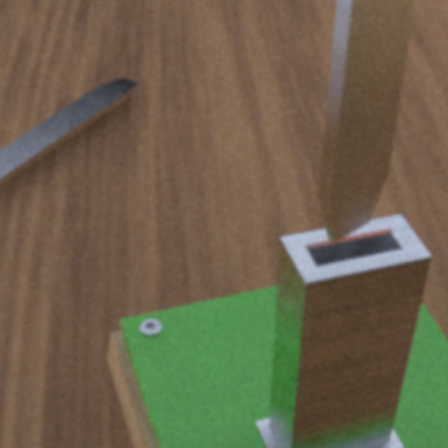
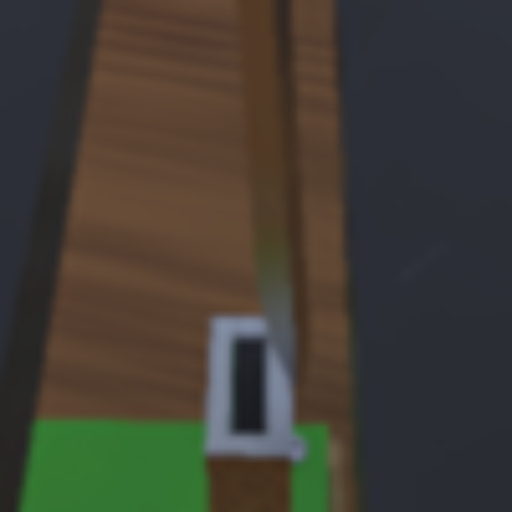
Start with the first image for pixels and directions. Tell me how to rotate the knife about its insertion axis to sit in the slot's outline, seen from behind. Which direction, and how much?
Clockwise, 24 degrees
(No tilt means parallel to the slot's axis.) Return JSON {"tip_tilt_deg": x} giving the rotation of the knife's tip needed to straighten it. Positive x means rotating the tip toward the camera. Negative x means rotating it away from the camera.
{"tip_tilt_deg": -3}
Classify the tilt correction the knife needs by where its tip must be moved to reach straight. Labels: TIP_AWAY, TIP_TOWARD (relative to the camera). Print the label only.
TIP_AWAY
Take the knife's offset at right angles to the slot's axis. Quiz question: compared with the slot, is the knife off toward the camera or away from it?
Toward it
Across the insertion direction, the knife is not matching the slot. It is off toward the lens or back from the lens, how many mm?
Toward the lens, 6 mm.
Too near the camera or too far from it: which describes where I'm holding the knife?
Too near the camera.
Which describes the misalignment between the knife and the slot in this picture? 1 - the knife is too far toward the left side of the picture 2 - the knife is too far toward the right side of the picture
1
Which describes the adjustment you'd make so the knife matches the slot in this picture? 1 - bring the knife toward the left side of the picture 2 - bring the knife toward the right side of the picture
2
